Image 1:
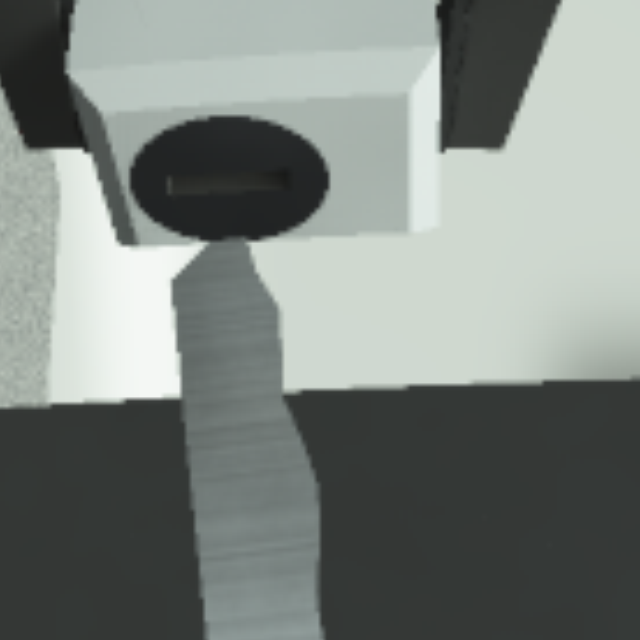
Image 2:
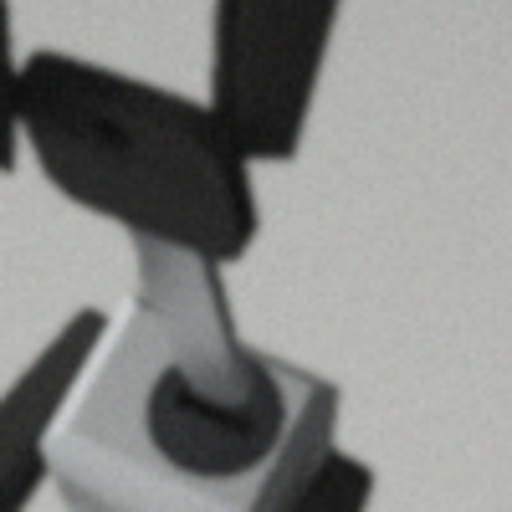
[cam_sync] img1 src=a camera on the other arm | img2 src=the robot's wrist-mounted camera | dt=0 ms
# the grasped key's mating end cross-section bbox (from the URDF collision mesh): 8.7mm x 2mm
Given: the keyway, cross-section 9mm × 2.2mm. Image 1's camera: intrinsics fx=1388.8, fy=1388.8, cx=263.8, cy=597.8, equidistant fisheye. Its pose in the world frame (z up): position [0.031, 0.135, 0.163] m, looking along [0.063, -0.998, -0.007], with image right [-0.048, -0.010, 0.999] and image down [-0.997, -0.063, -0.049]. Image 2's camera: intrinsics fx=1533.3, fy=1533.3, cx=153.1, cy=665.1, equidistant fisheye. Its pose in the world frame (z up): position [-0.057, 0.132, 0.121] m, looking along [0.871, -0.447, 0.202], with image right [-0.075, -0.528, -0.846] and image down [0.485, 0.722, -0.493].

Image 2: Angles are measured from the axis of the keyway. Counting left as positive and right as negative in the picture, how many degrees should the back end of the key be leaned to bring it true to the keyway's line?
-6°
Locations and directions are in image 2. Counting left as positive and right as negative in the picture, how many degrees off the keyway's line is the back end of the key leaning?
6°
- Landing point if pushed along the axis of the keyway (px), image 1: (230, 182)
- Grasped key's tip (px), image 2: (212, 390)
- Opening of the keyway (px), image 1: (229, 182)
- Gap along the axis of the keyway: 6.1 mm
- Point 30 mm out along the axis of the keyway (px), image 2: (204, 289)
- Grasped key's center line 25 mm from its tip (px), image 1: (270, 565)
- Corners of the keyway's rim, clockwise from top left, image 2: (182, 386), (258, 421), (249, 439), (172, 403)
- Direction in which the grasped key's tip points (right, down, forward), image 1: [-0.11, -0.91, 0.40]
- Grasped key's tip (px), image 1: (229, 248)
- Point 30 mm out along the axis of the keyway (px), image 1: (224, 553)
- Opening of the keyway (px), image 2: (215, 412)
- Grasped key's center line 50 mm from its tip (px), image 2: (118, 106)
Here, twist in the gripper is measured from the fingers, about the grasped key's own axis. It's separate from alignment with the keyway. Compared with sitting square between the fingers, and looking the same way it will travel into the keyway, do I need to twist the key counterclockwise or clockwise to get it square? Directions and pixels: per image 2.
counterclockwise
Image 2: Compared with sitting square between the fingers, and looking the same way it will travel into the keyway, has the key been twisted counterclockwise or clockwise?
clockwise
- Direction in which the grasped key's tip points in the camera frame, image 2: [0.17, 0.25, 0.95]
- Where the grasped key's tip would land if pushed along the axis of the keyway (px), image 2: (214, 412)
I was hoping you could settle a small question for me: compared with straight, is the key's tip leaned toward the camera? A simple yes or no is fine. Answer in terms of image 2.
Yes
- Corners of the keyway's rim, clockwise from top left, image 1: (166, 177), (289, 169), (291, 188), (170, 196)
